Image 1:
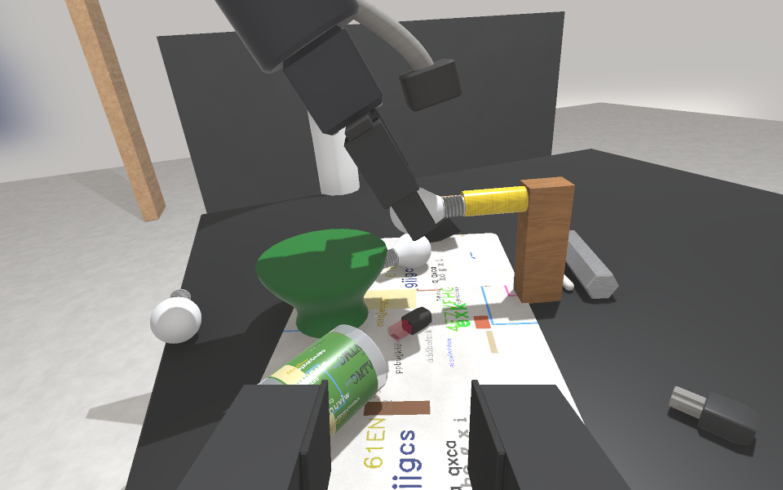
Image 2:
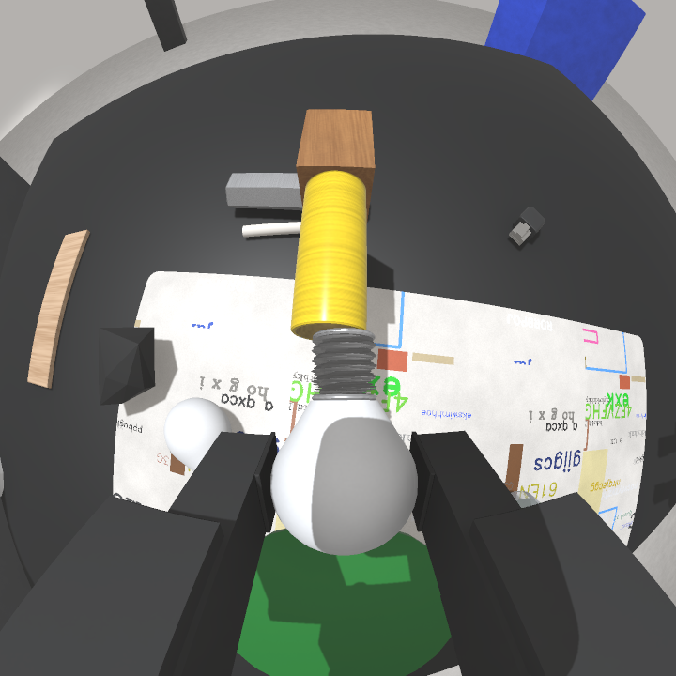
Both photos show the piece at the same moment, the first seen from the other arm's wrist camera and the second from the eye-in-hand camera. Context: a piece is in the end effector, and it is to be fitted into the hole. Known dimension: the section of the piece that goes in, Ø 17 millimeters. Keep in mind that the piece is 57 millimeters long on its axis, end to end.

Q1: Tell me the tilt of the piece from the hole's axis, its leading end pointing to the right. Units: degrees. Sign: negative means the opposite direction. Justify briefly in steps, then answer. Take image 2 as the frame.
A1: Leading end at (343, 335)
50 mm back along its center line: (343, 523)
If it were straight, that would be at (337, 524)
The difference has a component of 6.8 px to the right
At about 3.89 px/mm, that's 6.8 / 3.89 = 1.7 mm
Its tail end leans asin(1.7 / 50) = 2° that way, so its leading end points to the left
Final answer: -2

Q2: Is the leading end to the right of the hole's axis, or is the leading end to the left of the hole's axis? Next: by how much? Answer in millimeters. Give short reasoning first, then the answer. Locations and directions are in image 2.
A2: Leading end at (343, 335), hole at (328, 333)
Gap along the axis ≈ 0.4 mm
Pushed straight in, it lands at (343, 333)
Its miss has a component of 15.3 px to the right
Scale that way ≈ 3.8 px/mm
Offset = 15.3 / 3.8 = 4.0 mm
Final answer: 4.0 mm right

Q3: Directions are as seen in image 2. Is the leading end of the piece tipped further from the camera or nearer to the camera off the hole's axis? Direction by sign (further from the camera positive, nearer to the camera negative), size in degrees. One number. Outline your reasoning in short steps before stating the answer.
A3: If it were straight, the piece would be seen about 76° from end-on
It's seen about 76° from end-on
Its tail end leans 76 - 76 = 0°
Final answer: 0
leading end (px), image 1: (463, 205)
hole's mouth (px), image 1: (462, 203)
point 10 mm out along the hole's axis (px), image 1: (449, 204)
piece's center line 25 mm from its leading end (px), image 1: (431, 208)
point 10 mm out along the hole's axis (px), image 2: (327, 371)
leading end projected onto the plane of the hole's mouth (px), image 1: (463, 205)

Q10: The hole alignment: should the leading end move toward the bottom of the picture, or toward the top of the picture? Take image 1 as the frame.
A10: up

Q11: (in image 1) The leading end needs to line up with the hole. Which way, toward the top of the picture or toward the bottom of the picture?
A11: up
